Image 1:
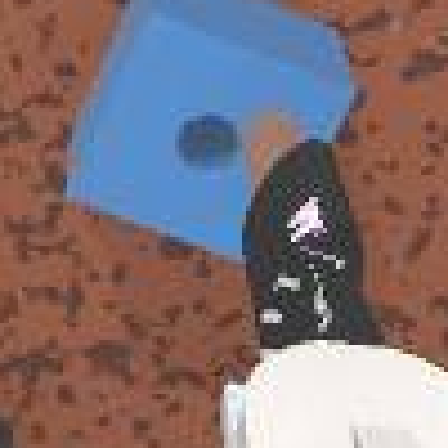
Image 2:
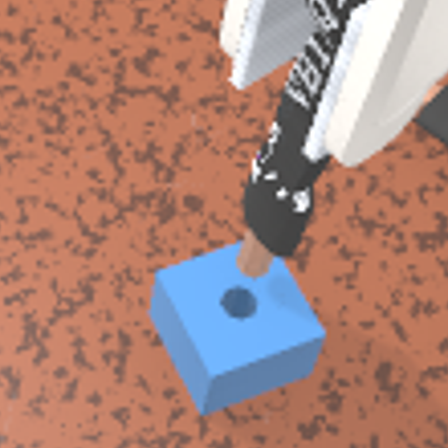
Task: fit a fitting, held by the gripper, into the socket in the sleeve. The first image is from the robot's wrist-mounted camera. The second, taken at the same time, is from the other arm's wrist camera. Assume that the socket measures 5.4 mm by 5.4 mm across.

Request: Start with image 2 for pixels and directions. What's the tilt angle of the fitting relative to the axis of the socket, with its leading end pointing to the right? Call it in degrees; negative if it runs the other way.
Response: -3
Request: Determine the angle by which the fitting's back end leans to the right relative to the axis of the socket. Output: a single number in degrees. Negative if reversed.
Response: 3
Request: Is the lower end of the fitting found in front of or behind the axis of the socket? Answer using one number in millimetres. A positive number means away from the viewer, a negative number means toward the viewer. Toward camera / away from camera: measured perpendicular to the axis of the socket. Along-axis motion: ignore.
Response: 5.7
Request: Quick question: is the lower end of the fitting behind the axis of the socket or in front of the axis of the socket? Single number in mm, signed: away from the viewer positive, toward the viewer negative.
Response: 5.7
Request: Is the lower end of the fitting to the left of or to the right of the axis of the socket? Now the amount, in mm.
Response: 0.3 mm right
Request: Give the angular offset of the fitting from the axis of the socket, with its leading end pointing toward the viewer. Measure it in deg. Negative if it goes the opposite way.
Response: 1
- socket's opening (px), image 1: [209, 145]
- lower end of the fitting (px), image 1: [271, 136]
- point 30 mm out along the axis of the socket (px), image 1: [223, 336]
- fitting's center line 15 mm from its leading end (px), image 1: [294, 229]
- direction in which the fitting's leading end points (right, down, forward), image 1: [-0.04, -0.40, 0.91]
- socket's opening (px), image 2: [239, 302]
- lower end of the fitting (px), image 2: [252, 263]
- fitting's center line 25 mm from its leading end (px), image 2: [288, 174]
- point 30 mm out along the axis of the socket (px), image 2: [268, 197]
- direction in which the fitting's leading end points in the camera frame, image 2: [-0.07, 0.60, 0.80]
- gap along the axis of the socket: 2.7 mm
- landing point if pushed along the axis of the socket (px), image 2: [250, 272]
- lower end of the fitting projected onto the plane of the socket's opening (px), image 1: [269, 122]
